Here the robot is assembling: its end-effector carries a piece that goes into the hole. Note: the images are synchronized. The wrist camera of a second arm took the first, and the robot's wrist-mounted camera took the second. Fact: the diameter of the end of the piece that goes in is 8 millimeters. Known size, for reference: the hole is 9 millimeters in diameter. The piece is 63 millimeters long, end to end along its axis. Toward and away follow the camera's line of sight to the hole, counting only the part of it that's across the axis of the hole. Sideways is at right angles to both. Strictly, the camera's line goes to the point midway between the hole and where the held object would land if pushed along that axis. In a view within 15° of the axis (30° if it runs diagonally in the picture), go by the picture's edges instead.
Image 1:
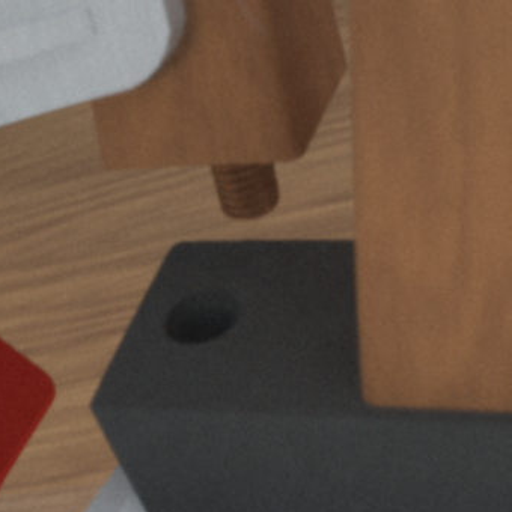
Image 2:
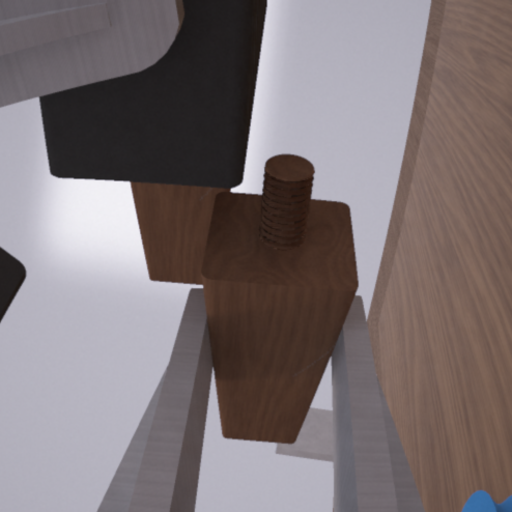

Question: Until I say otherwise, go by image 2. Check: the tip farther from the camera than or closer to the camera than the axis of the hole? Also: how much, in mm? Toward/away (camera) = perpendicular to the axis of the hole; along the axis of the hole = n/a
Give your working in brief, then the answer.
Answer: Image 2: tip at (289, 165), hole at (153, 153)
Image 1: tip at (251, 204), hole at (202, 316)
Let g be the gap along the axis, d the offset away from image 2's camera, and s the offset to the right in image 2
s ≈ 21.1 mm
In image 2 it looks 2.6 mm out along the axis: 0.87 g - 0.49 d + 0.06 s = 2.6
In image 1 it looks 10.4 mm across the axis (right is positive): 0.81 d + 0.58 s = 10.4
Solving: g = 0.3 mm, d = -2.3 mm
So: 2.3 mm closer

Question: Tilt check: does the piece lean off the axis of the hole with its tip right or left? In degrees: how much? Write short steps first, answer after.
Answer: Tip at (289, 165)
50 mm back along its center line: (265, 374)
If it were straight, that would be at (265, 374)
The difference has a component of 0.0 px left
At about 4.77 px/mm, that's 0.0 / 4.77 = 0.0 mm
Its back end leans asin(0.0 / 50) = 0° that way
So: 0°

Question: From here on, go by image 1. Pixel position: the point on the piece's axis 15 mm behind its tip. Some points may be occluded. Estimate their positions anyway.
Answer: (227, 102)

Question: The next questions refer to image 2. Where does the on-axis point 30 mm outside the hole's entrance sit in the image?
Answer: (160, 293)

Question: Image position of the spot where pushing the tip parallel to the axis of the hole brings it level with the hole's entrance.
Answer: (290, 164)

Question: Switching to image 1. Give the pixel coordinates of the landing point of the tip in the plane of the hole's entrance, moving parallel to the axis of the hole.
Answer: (251, 205)

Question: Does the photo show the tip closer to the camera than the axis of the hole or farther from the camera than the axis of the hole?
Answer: farther

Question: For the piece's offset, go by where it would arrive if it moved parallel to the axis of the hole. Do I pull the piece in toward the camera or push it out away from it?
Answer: Pull it in toward the camera, 19.1 mm.
